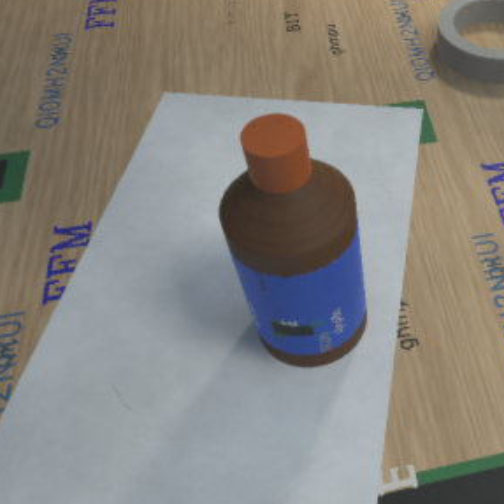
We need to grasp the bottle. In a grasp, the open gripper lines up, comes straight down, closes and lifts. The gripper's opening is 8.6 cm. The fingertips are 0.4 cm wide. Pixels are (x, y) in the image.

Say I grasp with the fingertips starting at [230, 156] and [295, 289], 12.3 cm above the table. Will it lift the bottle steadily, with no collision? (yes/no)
no
